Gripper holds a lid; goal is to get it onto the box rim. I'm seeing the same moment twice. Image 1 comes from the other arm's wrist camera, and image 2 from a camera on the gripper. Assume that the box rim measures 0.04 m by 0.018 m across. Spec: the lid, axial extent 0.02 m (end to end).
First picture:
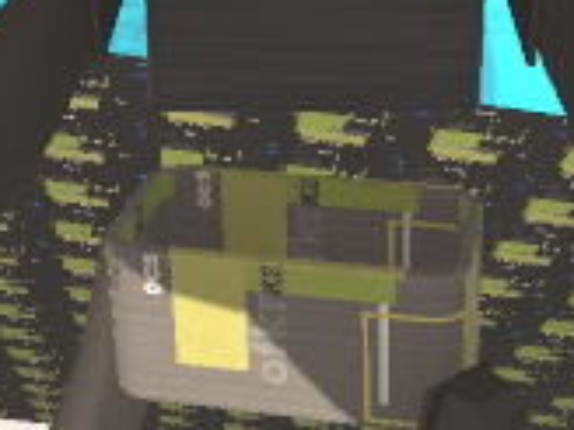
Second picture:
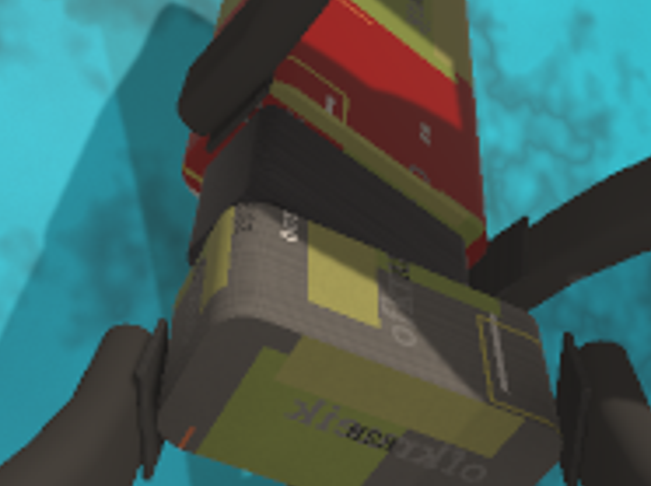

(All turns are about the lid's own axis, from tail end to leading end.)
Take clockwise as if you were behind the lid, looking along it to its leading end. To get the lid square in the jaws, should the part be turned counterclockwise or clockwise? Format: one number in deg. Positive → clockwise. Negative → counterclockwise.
-27.0
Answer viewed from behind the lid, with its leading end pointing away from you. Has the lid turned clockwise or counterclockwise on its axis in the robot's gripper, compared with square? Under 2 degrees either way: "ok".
Clockwise
